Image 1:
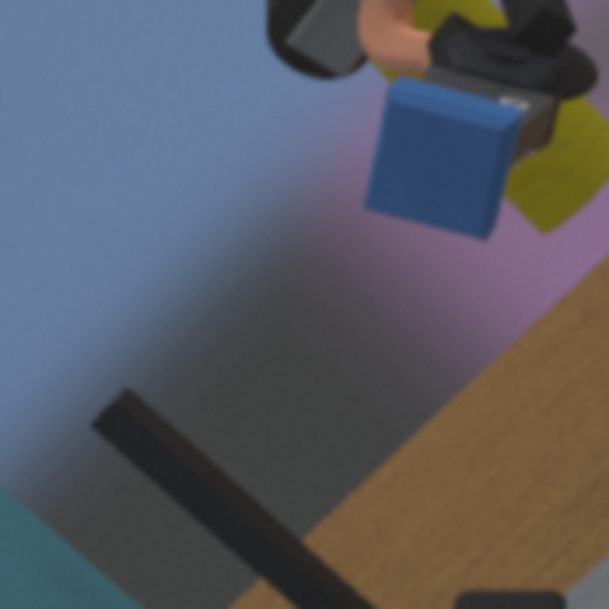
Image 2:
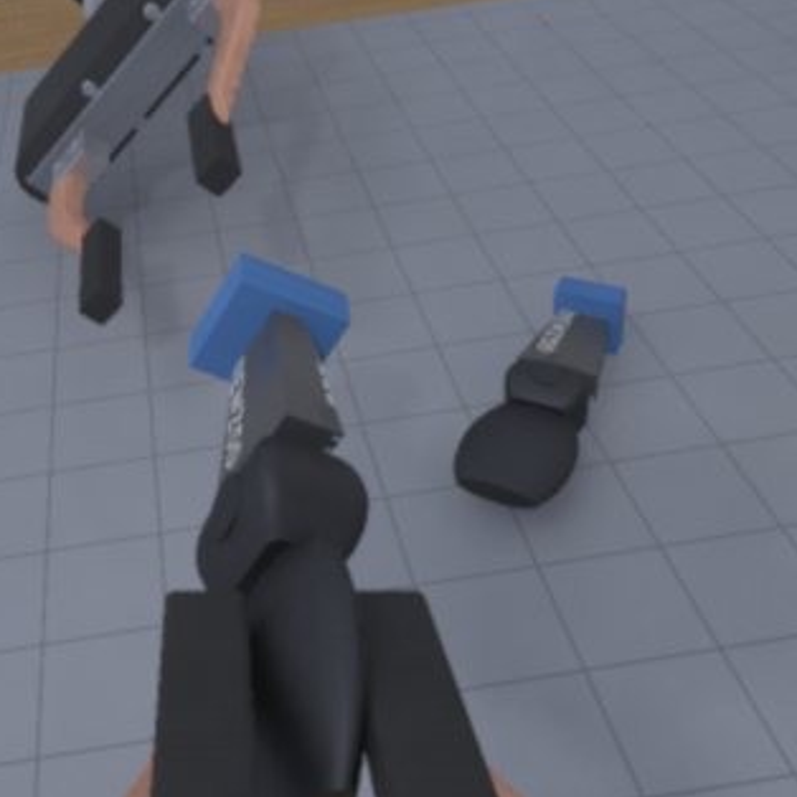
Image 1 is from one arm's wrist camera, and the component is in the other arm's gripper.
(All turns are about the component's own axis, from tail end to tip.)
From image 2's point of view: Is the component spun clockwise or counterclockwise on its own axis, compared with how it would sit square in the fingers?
clockwise
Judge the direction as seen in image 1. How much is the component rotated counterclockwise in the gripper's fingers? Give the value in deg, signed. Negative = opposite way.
25
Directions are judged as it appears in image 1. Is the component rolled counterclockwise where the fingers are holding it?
yes
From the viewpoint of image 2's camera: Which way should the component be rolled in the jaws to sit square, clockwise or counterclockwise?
counterclockwise
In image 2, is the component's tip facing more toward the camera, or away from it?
away
